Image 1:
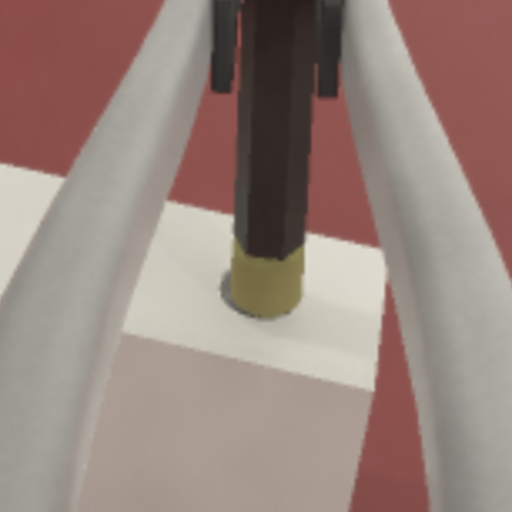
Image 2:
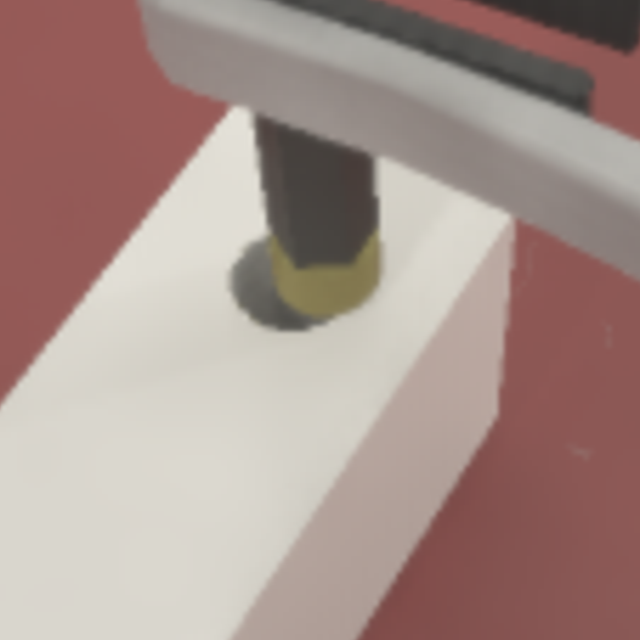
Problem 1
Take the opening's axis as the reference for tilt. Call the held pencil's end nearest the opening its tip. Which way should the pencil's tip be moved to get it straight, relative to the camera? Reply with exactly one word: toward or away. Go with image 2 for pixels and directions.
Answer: toward

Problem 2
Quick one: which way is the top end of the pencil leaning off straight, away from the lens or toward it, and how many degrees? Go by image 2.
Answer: Toward the lens, 5.8°

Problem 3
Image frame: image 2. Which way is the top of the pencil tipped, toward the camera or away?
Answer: toward

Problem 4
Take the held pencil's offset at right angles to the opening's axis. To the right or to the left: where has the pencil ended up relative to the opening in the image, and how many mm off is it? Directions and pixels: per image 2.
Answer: To the right, 3 mm

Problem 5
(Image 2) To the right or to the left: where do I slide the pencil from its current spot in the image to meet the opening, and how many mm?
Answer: To the left, 3 mm

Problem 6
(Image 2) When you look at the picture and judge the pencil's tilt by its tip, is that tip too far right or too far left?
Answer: The tip is too far right.

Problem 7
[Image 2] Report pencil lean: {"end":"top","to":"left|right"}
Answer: {"end":"top","to":"left"}

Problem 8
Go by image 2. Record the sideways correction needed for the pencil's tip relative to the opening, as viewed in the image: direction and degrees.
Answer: Left, 2.6°
